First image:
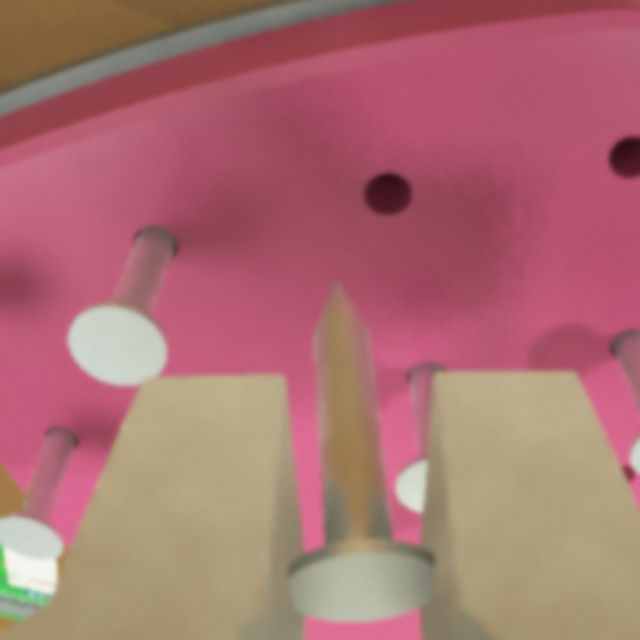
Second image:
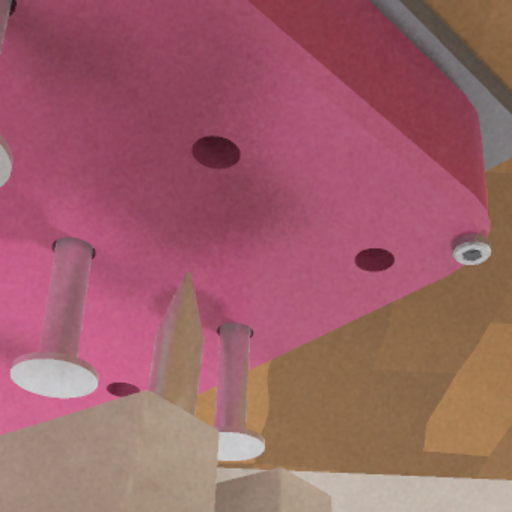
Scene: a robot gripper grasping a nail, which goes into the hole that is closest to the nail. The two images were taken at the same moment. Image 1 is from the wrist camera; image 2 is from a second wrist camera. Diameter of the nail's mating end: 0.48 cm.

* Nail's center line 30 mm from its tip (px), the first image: x=362, y=583
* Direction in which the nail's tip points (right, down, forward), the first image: [-0.06, -0.78, 0.62]
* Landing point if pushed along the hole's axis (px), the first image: x=339, y=178
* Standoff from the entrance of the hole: 21.8 mm
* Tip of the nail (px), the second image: x=188, y=273
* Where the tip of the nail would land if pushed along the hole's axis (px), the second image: x=200, y=116
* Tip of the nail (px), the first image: x=336, y=283
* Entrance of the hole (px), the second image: x=216, y=152
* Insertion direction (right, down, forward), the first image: [0.01, -0.71, 0.70]
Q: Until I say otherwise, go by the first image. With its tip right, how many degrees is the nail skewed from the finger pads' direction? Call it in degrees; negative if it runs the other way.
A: -3.8
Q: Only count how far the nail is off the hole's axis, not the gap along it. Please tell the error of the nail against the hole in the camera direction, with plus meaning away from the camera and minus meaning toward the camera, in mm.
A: -2.3 mm
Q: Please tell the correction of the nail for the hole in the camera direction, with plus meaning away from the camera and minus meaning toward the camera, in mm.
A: +2.3 mm
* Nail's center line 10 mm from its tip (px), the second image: x=176, y=361
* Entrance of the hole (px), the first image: x=388, y=194
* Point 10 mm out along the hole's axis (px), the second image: x=211, y=219
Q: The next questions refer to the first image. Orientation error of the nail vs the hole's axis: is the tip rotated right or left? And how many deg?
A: Left, 3.6 deg
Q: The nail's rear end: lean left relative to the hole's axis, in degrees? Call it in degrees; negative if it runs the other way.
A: -3.6
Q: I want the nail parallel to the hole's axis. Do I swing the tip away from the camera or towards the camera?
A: Away
